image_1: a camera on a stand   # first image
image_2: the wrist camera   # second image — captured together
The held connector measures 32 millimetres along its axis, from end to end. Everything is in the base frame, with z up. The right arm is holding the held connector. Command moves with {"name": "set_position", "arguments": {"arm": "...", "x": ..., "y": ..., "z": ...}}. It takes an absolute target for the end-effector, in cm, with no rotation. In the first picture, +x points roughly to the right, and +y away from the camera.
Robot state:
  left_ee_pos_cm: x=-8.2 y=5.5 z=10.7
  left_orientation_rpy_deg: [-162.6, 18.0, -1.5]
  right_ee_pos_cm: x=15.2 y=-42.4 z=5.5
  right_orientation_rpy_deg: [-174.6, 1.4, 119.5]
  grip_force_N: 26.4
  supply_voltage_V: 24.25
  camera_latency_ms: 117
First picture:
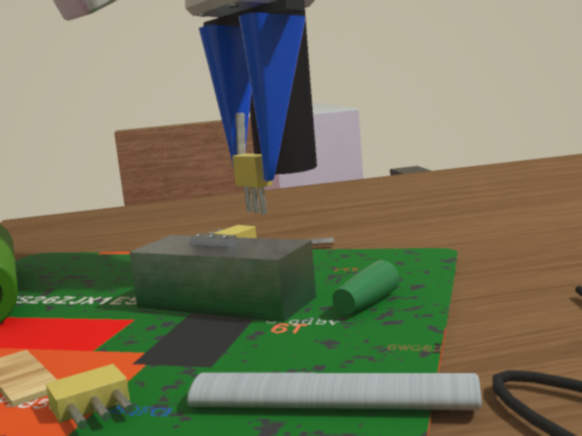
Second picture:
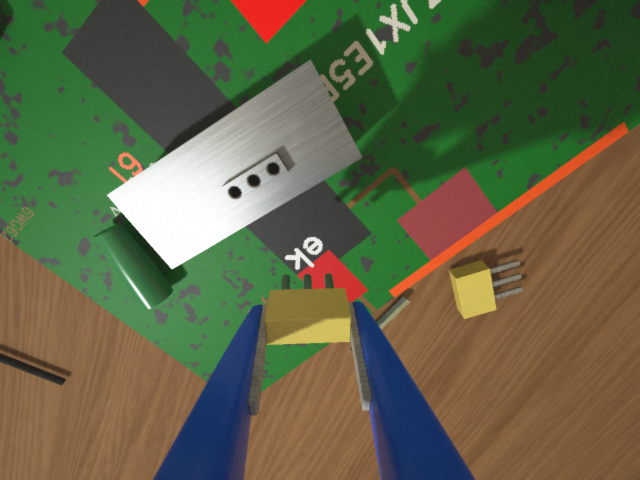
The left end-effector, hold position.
{"name": "set_position", "arguments": {"arm": "left", "x": -8.2, "y": 5.5, "z": 10.7}}
